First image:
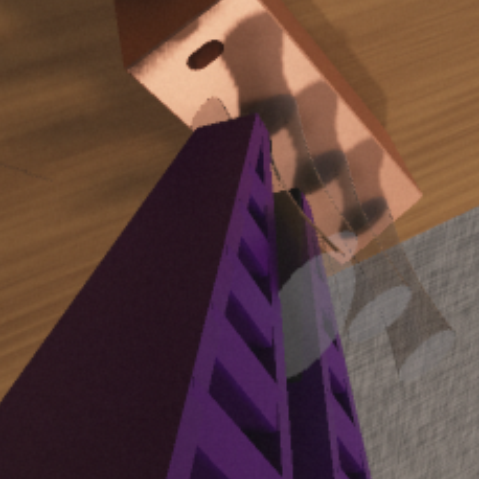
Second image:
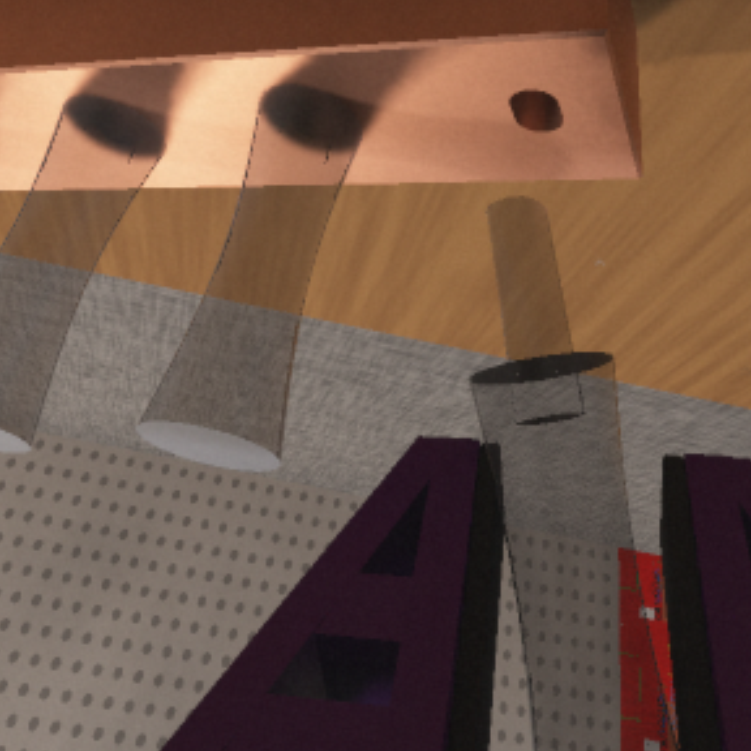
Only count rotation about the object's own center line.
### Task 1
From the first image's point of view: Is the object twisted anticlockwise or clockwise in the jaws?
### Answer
anticlockwise
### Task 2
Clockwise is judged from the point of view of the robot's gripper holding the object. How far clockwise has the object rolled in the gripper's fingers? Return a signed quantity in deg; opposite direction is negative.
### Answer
-22
